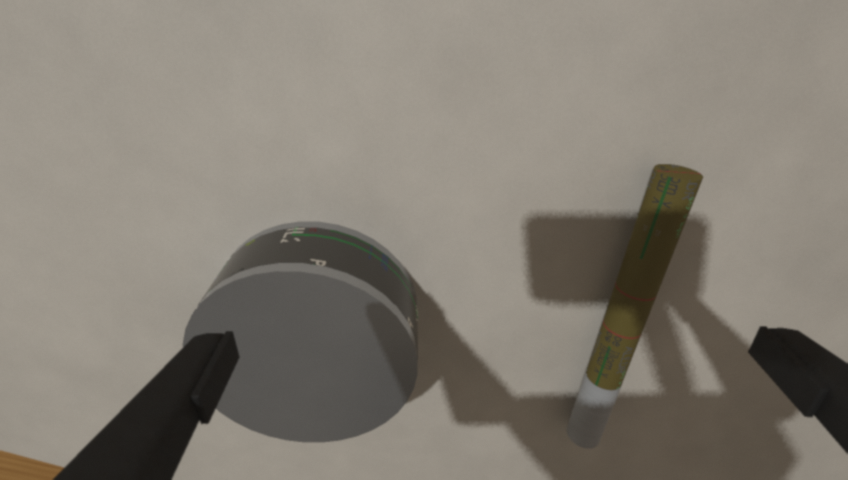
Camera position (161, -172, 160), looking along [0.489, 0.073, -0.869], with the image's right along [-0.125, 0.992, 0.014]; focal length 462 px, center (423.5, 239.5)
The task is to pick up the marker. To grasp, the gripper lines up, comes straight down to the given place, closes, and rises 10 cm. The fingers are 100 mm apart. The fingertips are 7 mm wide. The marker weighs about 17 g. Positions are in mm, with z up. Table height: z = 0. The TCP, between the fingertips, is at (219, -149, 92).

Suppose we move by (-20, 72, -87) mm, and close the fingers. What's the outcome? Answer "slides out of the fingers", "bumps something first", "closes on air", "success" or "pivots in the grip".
closes on air
